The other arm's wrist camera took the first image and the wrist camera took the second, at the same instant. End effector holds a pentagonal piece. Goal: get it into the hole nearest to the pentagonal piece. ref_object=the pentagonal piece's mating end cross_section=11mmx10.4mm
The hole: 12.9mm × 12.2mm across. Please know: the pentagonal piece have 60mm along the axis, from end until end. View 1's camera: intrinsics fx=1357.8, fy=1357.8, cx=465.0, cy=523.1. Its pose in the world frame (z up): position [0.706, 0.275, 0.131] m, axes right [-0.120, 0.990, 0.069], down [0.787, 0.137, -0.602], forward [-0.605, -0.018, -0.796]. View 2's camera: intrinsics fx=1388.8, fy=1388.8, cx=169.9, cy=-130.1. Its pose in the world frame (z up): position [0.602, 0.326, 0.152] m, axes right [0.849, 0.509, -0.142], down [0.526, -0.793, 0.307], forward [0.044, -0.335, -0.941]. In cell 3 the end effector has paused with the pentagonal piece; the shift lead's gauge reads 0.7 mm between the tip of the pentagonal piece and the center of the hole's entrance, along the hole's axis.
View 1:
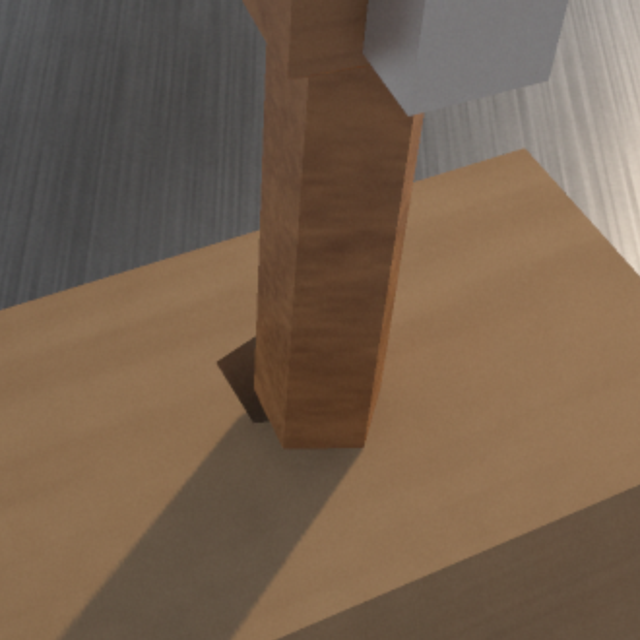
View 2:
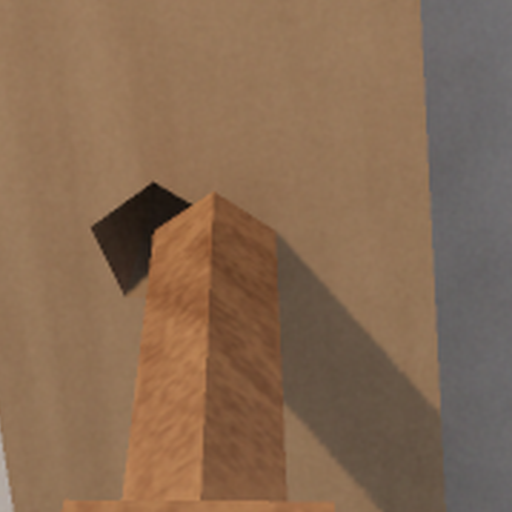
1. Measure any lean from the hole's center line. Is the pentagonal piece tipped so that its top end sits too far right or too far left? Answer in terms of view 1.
right
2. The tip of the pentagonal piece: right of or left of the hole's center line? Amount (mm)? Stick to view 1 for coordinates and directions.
2.3 mm right
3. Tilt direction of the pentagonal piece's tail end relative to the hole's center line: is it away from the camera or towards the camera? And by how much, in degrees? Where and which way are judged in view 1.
4° towards
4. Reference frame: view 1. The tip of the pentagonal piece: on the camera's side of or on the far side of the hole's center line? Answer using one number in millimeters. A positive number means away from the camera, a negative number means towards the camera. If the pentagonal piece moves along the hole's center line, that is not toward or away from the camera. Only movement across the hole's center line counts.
-4.6
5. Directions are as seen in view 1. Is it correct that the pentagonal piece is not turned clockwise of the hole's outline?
No
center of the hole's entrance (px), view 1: (291, 372)
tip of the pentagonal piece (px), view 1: (319, 404)
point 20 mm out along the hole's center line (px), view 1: (283, 191)
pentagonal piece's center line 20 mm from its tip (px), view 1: (336, 237)
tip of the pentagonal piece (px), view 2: (215, 248)
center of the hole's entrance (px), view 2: (161, 246)
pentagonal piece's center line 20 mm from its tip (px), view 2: (210, 385)
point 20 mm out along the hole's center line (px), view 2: (123, 389)
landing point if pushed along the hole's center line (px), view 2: (216, 243)
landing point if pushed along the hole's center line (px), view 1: (319, 410)
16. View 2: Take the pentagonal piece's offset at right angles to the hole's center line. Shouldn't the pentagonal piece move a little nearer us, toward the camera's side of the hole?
No
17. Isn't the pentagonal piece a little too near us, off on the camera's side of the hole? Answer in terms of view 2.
Yes
